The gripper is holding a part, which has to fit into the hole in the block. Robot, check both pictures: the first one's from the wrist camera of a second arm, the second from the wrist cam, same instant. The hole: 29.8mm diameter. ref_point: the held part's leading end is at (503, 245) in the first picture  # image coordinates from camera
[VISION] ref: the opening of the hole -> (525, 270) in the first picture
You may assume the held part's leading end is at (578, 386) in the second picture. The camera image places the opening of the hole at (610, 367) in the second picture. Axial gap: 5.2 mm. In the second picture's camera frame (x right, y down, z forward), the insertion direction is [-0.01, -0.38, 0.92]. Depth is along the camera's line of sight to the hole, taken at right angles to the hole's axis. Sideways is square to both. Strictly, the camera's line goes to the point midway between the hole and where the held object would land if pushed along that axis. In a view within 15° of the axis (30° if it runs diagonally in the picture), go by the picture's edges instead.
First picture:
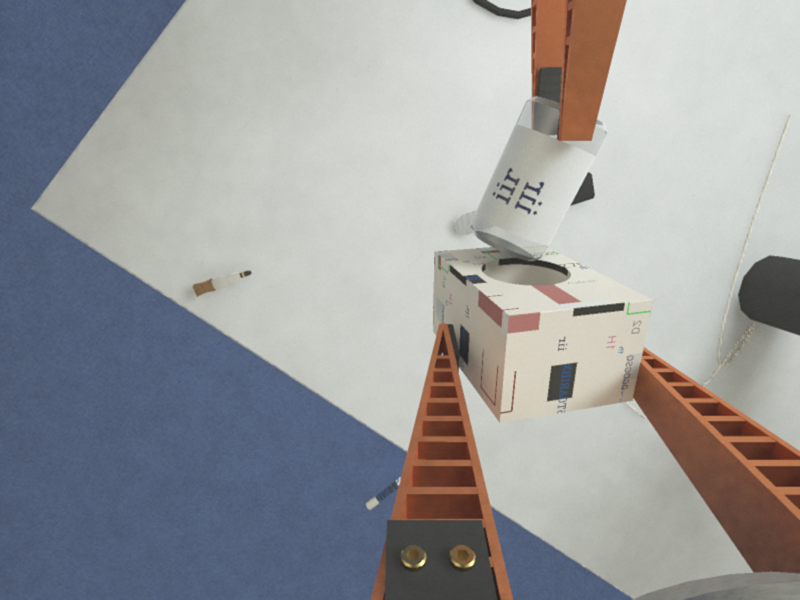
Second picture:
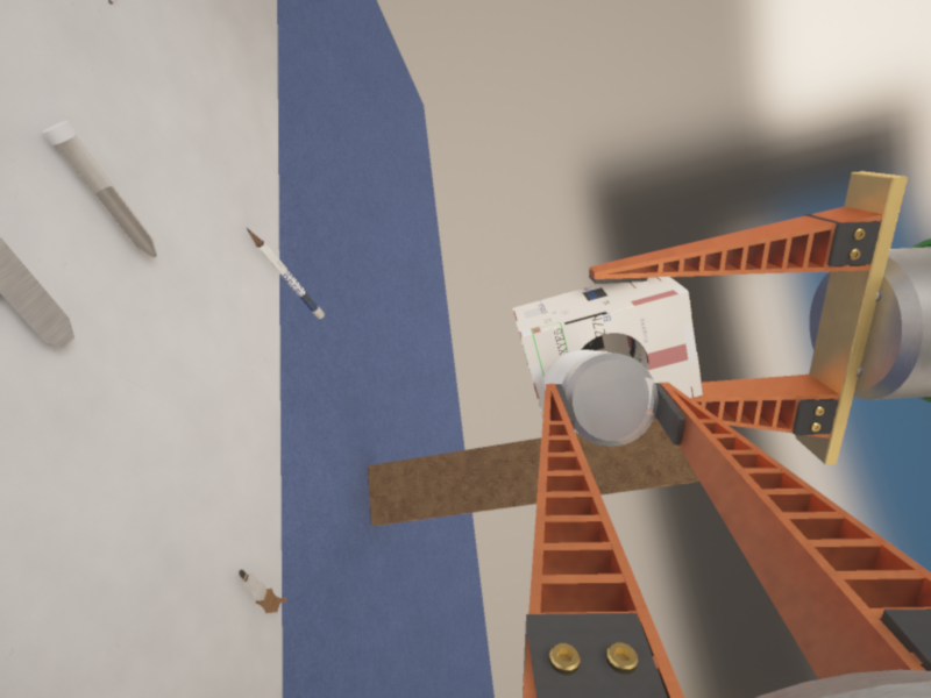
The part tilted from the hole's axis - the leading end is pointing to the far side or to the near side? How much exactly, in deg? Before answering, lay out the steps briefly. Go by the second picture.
Leading end at (578, 386)
30 mm back along its center line: (597, 394)
If it were straight, that would be at (595, 426)
The difference has a component of 24.7 px to the near side
At about 2.58 px/mm, that's 24.7 / 2.58 = 9.6 mm
Its back end leans asin(9.6 / 30) = 19° that way, so its leading end points to the far side
Answer: Far side, 19°

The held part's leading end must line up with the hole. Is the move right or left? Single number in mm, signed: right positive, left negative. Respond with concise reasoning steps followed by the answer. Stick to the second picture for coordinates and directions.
Leading end at (578, 386), hole at (610, 367)
Gap along the axis ≈ 5.2 mm
Pushed straight in, it lands at (575, 380)
Its miss has a component of 37.2 px left
Scale that way ≈ 2.57 px/mm
Offset = 37.2 / 2.57 = 14.5 mm
Answer: 14.5

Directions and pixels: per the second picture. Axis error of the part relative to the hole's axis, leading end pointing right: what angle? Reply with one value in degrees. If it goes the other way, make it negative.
-11

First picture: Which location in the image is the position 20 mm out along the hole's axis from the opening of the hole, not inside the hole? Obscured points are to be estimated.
(530, 212)

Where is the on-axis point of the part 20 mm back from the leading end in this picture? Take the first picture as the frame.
(528, 193)

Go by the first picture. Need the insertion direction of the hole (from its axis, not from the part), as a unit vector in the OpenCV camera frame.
[0.01, 0.93, 0.37]

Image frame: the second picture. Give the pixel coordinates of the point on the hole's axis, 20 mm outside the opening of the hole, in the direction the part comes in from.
(624, 391)

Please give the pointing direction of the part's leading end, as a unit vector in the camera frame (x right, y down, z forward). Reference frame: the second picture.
[-0.01, -0.01, 1.00]

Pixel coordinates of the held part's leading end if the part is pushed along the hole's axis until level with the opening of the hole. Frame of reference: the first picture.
(502, 259)

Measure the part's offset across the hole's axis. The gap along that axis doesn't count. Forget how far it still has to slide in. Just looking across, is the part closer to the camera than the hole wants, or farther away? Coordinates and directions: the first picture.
farther away
